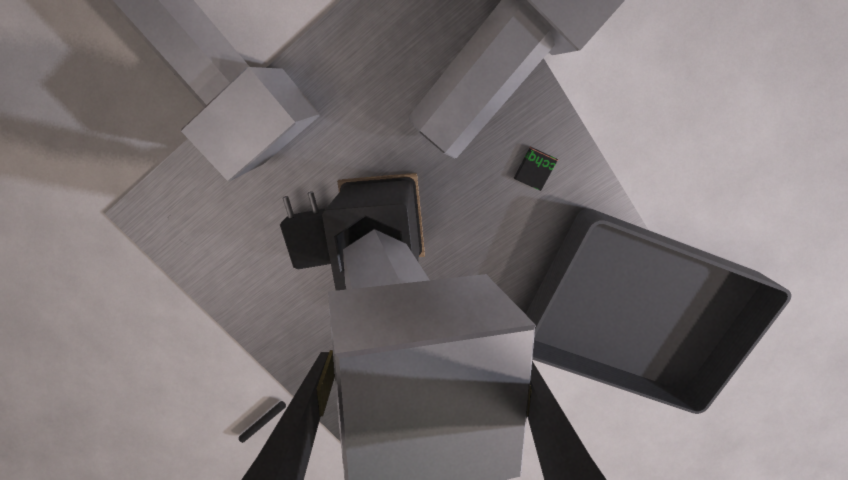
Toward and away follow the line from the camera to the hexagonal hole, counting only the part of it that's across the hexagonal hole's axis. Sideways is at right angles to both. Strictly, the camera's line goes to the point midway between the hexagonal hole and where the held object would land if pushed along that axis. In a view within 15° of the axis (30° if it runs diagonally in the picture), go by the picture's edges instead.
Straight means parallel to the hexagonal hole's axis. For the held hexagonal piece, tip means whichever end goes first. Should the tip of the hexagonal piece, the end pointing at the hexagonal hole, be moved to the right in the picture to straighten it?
Yes
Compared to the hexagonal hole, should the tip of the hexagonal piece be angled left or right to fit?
Right.
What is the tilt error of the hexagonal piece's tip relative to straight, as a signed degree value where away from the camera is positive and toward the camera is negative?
+7°
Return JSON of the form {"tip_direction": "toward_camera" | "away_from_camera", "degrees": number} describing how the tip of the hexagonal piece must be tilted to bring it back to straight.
{"tip_direction": "toward_camera", "degrees": 7}
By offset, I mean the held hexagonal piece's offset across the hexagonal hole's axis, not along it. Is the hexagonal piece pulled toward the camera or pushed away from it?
pulled
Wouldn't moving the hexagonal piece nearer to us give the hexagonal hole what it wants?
No
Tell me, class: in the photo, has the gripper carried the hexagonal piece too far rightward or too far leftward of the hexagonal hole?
It has carried it too far rightward.
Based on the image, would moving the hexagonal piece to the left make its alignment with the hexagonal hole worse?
No
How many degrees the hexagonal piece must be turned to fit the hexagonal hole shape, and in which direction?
5° counterclockwise
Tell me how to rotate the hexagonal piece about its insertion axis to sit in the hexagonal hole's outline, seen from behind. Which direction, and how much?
Counterclockwise, 5 degrees
